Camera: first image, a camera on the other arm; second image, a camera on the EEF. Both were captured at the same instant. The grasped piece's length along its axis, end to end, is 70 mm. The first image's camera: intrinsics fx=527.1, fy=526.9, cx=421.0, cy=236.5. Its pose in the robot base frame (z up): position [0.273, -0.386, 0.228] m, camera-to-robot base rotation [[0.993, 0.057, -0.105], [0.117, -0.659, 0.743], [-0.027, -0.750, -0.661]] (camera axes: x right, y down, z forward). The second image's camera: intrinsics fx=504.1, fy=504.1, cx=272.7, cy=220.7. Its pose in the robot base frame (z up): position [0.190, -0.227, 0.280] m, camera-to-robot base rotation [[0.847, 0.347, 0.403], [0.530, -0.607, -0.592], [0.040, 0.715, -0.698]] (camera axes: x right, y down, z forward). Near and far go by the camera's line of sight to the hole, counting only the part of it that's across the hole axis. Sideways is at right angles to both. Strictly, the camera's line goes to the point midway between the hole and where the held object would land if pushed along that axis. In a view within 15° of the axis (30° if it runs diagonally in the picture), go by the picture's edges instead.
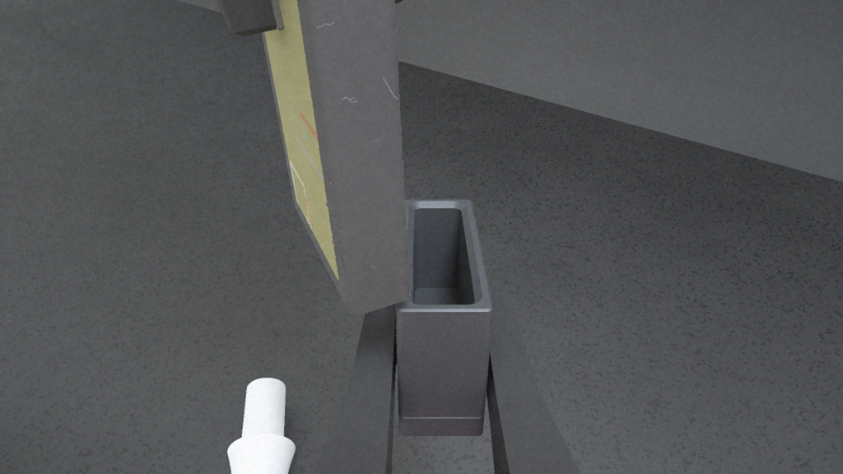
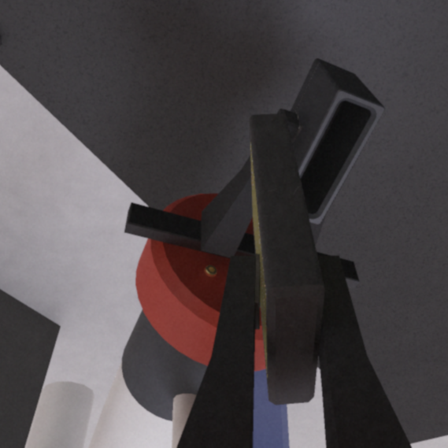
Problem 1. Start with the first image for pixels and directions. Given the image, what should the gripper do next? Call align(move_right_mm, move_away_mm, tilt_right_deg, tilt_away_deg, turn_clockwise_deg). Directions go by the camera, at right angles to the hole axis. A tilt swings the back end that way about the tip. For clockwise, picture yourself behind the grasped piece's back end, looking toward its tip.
align(19.5, 6.5, 2, 7, 25)
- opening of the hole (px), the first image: (440, 244)
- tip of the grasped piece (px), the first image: (345, 250)
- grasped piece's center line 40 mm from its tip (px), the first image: (318, 43)
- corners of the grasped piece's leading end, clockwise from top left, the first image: (302, 210), (336, 201), (401, 301), (358, 316)
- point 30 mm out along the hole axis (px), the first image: (443, 104)
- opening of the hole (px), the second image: (328, 162)
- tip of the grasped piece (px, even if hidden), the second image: (268, 169)
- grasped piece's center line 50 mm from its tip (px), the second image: (284, 286)
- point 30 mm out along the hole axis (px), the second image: (355, 213)
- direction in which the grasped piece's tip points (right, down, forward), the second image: [-0.09, -0.64, 0.76]
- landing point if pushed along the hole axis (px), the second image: (266, 165)
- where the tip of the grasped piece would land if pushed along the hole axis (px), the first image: (346, 262)

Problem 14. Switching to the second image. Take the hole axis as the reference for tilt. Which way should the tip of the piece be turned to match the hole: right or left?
Left
